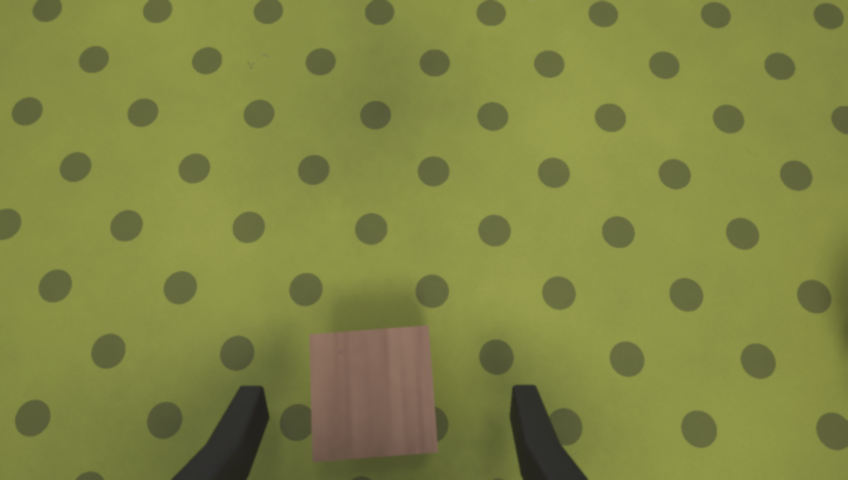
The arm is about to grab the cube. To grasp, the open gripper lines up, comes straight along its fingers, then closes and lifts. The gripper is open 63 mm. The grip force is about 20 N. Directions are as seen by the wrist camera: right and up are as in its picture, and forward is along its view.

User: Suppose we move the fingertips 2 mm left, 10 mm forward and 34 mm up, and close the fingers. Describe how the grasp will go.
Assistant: The fingers miss it, and close on air.

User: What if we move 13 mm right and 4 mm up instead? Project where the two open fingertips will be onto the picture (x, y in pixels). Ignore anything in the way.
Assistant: (315, 387) and (559, 386)

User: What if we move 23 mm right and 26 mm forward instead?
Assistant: (365, 376) and (569, 375)

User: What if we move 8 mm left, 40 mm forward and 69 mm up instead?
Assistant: (279, 159) and (465, 158)

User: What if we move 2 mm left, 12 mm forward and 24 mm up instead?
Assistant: (271, 304) and (495, 304)
